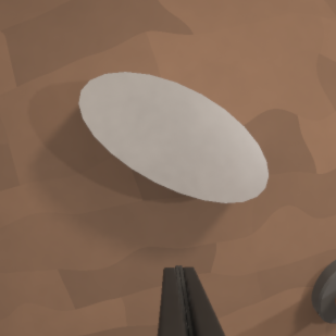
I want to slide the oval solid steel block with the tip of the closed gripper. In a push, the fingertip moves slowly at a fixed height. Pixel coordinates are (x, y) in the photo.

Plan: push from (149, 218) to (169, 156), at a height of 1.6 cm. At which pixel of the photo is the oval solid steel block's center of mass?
(175, 136)

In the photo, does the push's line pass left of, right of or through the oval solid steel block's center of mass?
Through it

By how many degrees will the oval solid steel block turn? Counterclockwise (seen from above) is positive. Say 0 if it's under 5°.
0
